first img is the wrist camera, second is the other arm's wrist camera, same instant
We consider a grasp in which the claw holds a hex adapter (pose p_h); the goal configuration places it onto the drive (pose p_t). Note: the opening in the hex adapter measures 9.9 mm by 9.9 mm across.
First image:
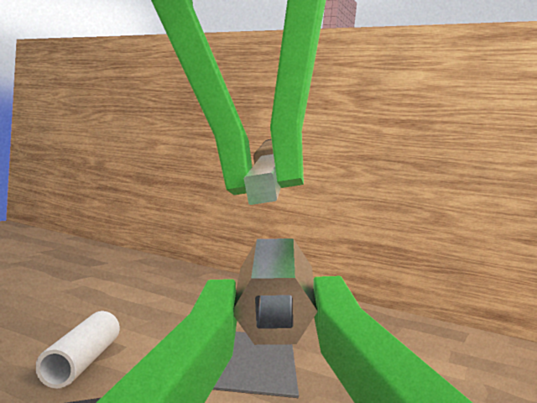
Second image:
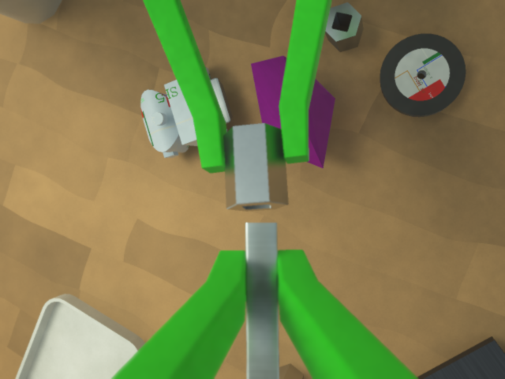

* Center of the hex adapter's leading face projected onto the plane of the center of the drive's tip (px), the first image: (277, 260)
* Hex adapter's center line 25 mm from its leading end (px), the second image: (253, 140)
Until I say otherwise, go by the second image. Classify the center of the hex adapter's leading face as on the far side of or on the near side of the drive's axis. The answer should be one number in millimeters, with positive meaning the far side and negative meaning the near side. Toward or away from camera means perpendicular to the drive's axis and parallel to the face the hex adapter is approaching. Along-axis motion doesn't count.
25
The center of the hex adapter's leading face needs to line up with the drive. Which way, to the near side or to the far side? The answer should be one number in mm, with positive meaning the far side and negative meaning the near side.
-25
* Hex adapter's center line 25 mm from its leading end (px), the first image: (274, 306)
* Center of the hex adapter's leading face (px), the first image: (276, 267)
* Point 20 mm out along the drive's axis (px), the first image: (253, 202)
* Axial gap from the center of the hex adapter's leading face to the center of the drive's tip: 6 mm
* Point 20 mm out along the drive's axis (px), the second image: (260, 158)
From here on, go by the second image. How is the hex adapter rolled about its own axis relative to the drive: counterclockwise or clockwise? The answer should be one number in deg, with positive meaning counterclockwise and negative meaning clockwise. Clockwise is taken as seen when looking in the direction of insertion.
-8
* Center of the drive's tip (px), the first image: (260, 188)
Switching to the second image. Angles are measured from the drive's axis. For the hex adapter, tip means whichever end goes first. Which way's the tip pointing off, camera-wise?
Toward the camera.
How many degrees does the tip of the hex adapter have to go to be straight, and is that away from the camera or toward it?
5°, away from the camera
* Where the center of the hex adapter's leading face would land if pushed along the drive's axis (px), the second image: (257, 224)
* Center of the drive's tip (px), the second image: (261, 223)
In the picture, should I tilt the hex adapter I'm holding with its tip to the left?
Yes
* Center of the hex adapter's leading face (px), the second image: (257, 207)
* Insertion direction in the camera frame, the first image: [0.09, -0.22, 0.97]
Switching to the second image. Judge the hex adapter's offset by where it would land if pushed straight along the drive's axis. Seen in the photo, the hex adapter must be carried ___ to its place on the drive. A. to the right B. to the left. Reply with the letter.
A
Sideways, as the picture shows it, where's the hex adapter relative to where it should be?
Too far left
